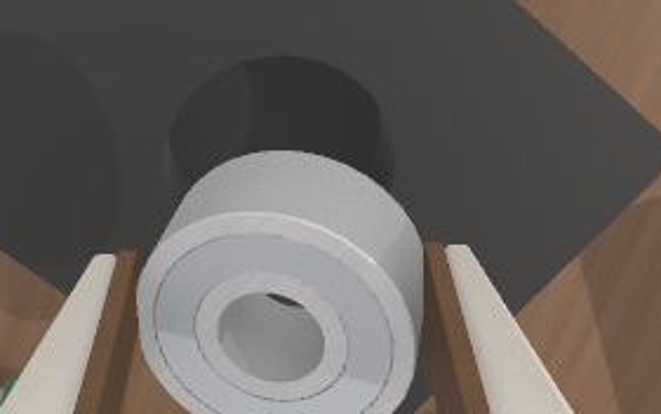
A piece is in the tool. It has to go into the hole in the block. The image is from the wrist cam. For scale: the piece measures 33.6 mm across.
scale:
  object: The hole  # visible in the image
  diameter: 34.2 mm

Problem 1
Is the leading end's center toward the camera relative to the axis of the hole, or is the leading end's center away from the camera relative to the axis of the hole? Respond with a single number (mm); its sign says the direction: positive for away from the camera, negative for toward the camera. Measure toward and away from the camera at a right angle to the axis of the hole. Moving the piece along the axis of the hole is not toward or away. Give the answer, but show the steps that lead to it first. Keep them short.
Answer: Leading end at (295, 266), hole at (280, 165)
Gap along the axis ≈ 22.0 mm
Pushed straight in, it lands at (285, 191)
Its miss has a component of 26.5 px away from the camera
Scale that way ≈ 6.16 px/mm
Offset = 26.5 / 6.16 = 4.3 mm
Final answer: 4.3

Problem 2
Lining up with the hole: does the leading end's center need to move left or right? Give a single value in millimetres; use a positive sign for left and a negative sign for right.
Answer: 0.2

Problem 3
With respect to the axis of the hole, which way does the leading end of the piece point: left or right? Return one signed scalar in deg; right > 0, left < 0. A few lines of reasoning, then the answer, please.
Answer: Leading end at (295, 266)
10 mm back along its center line: (278, 314)
If it were straight, that would be at (301, 308)
The difference has a component of 23.5 px left
At about 8.41 px/mm, that's 23.5 / 8.41 = 2.8 mm
Its rear end leans asin(2.8 / 10) = 16° that way, so its leading end points right
Final answer: 16

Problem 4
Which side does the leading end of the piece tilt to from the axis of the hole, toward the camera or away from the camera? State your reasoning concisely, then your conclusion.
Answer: Leading end at (295, 266)
10 mm back along its center line: (278, 314)
If it were straight, that would be at (301, 308)
The difference has a component of 4.2 px away from the camera
At about 7.31 px/mm, that's 4.2 / 7.31 = 0.6 mm
Its rear end leans asin(0.6 / 10) = 3° that way, so its leading end points toward the camera
Final answer: toward

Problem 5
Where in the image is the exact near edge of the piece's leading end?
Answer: (277, 150)

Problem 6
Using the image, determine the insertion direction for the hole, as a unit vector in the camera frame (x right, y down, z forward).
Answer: [-0.06, -0.32, 0.95]

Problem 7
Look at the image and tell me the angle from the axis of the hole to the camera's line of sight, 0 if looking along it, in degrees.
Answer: 24

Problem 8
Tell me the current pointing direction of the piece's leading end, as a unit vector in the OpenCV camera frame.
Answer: [0.21, -0.40, 0.89]

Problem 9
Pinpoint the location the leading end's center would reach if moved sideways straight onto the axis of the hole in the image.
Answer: (290, 237)
